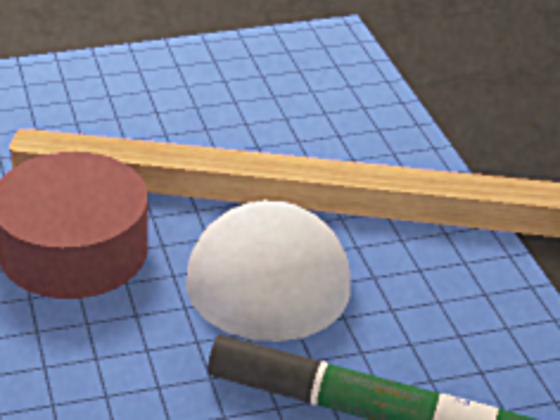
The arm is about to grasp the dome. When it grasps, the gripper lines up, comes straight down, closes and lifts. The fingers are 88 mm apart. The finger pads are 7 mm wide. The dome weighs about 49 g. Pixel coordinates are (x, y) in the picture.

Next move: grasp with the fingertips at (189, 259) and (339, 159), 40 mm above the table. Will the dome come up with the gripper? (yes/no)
no
